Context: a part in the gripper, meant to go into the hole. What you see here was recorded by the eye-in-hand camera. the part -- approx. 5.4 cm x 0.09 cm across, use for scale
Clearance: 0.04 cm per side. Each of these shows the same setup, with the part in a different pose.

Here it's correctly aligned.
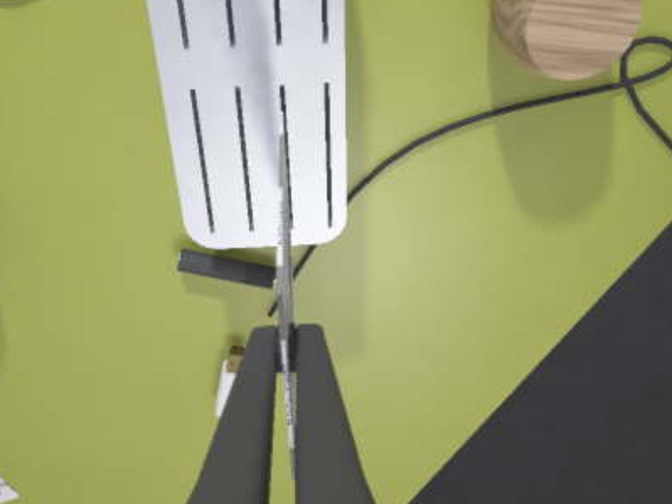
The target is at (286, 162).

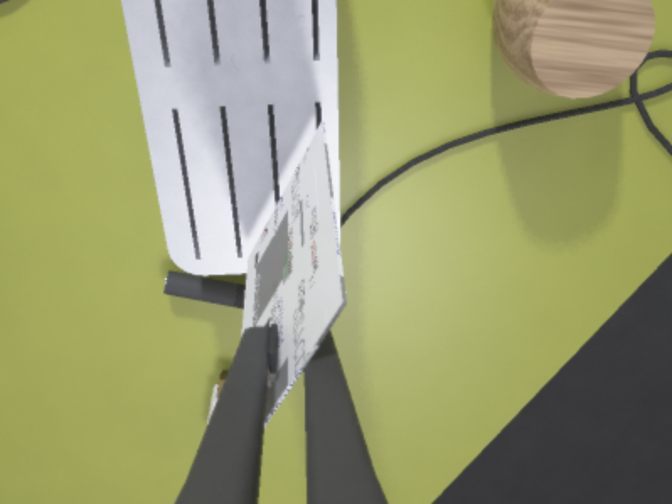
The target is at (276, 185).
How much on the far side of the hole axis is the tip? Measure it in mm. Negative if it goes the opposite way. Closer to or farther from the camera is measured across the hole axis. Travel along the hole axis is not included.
0.1
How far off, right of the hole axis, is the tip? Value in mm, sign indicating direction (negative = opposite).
2.4
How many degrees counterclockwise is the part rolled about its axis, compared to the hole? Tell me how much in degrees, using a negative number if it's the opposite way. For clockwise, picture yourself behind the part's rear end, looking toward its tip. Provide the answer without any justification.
-29
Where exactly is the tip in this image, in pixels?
(284, 193)
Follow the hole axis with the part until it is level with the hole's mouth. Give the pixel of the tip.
(284, 185)
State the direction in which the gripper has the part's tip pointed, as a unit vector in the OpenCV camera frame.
[-0.03, -0.54, 0.84]

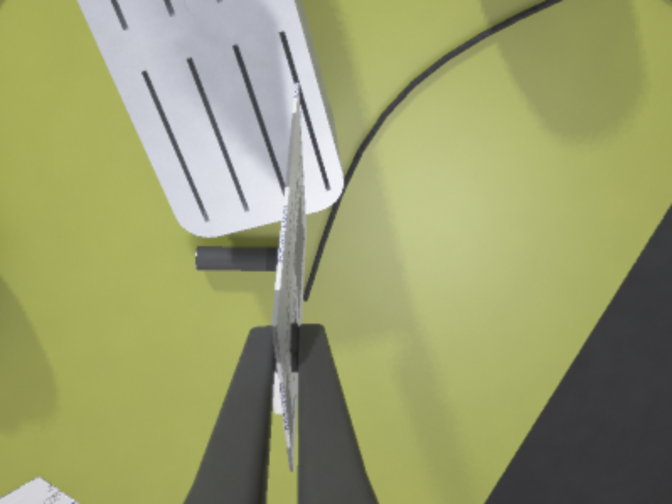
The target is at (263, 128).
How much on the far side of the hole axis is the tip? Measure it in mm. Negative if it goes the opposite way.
5.0
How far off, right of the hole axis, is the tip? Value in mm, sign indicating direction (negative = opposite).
12.0
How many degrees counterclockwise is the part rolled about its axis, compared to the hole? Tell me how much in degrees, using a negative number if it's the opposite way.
-13
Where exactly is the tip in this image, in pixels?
(301, 161)
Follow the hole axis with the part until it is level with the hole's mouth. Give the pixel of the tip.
(300, 143)
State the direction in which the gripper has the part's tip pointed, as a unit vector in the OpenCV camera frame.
[0.03, -0.68, 0.73]

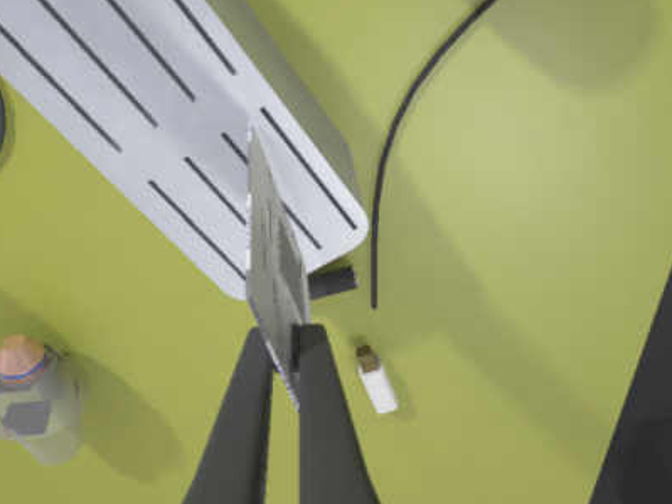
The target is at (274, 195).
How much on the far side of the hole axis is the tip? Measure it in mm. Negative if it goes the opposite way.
-2.2
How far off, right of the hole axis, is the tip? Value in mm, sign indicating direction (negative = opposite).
1.2
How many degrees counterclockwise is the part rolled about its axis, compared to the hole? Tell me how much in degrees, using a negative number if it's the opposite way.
-17
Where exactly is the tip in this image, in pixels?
(278, 196)
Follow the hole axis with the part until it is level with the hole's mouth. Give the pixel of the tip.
(278, 189)
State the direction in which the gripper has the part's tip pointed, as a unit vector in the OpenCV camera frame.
[-0.08, -0.53, 0.85]

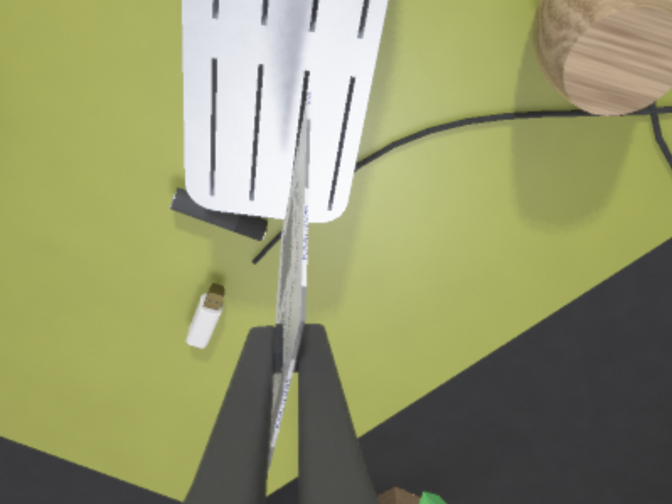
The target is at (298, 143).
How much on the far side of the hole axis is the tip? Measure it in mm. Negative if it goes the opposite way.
-5.7
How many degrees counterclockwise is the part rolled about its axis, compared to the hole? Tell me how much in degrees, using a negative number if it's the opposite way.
-3
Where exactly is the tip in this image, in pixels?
(295, 168)
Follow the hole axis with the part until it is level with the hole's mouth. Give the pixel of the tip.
(299, 129)
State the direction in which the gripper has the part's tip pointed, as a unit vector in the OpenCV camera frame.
[0.01, -0.65, 0.76]

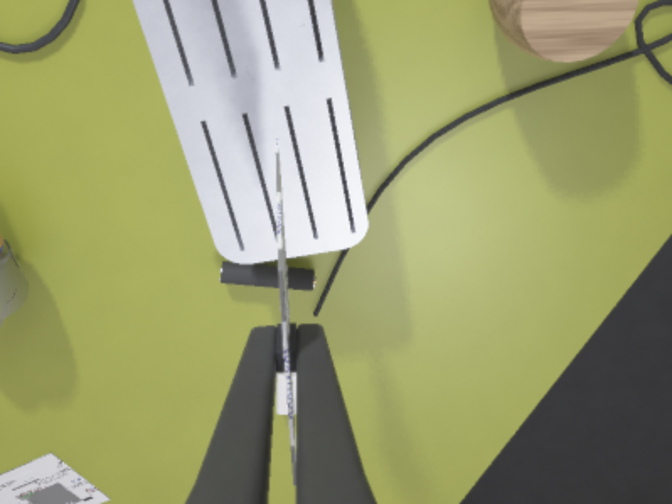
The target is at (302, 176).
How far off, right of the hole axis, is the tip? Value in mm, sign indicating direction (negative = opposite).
-6.3
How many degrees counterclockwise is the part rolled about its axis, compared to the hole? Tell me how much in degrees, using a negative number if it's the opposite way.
-9
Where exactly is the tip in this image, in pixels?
(282, 218)
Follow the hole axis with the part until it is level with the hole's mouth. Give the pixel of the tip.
(284, 176)
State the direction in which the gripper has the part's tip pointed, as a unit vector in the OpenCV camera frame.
[-0.06, -0.42, 0.90]

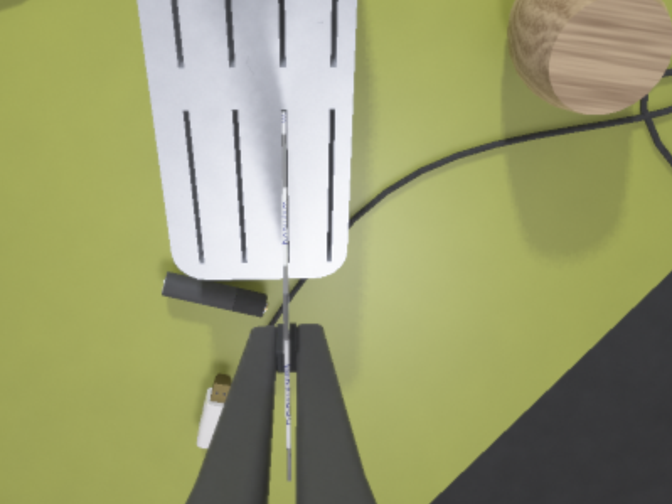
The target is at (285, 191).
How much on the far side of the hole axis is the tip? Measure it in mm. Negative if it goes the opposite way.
0.1
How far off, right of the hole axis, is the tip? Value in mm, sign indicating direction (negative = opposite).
0.0
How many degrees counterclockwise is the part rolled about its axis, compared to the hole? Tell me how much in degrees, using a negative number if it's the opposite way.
0
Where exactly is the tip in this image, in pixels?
(285, 193)
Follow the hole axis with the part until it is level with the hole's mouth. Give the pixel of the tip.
(285, 191)
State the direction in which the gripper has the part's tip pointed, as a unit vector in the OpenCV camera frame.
[-0.04, -0.54, 0.84]

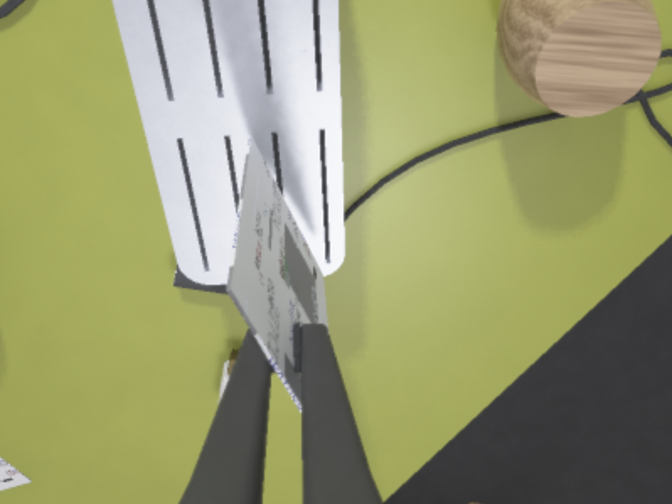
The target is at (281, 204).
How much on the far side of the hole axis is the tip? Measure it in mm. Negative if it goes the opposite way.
-2.5
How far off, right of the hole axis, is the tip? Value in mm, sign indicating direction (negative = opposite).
2.0
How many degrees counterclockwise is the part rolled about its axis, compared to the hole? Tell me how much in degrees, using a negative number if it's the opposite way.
21
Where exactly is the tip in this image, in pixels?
(287, 208)
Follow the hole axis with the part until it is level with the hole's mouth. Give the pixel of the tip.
(287, 198)
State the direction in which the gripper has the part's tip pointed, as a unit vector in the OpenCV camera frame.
[-0.04, -0.47, 0.88]
